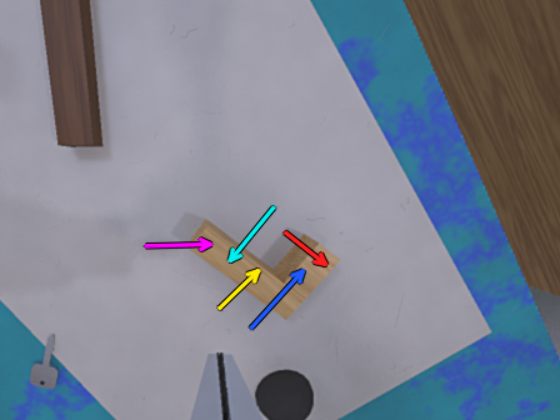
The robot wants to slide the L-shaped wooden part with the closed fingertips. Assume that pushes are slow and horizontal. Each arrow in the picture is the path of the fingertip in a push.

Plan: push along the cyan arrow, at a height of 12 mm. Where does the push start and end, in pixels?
From (273, 207) to (230, 260)

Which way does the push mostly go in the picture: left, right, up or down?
down

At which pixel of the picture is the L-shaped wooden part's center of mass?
(262, 267)

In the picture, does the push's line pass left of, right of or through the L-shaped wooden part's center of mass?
Left of it

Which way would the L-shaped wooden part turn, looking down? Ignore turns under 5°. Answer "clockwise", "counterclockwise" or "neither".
counterclockwise
